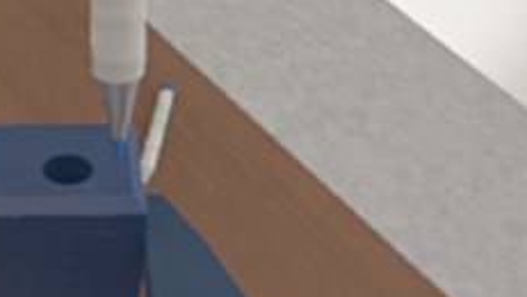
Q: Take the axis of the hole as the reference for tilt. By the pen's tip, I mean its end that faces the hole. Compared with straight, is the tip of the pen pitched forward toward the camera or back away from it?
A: The tip is pitched forward toward the camera.

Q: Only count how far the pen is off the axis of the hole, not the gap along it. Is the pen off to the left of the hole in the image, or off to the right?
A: It's off to the right.

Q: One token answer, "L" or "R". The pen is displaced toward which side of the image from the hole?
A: R

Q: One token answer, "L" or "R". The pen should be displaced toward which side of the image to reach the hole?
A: L

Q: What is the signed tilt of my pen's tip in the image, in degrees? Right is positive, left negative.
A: 2°

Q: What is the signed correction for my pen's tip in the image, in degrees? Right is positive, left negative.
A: -2°
